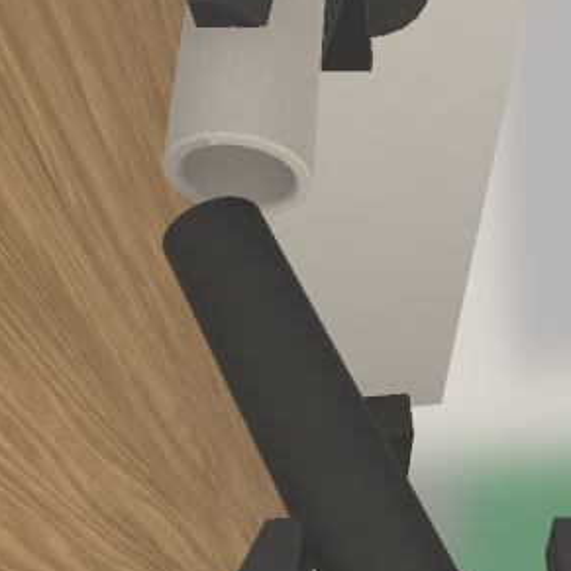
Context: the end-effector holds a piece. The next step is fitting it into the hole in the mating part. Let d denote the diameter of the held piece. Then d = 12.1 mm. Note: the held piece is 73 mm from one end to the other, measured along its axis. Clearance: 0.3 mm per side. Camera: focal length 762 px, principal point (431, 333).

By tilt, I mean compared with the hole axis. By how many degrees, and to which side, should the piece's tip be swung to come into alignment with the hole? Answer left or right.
27 degrees, right
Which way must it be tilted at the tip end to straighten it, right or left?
right
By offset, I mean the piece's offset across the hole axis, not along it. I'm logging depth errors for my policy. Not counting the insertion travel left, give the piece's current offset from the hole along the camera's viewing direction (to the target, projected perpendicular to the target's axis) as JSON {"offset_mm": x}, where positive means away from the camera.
{"offset_mm": 4.9}
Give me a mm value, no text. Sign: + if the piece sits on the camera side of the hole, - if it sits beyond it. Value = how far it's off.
-4.9
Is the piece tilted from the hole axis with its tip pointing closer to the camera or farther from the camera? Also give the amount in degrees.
Farther, 12°
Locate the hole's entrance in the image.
(239, 180)
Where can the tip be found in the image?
(213, 232)
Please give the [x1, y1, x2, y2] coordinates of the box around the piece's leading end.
[162, 196, 261, 266]
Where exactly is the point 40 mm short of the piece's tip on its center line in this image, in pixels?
(369, 536)
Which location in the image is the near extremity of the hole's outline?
(243, 148)
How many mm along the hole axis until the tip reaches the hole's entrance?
4.6 mm
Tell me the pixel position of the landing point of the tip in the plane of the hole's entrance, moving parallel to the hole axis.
(217, 198)
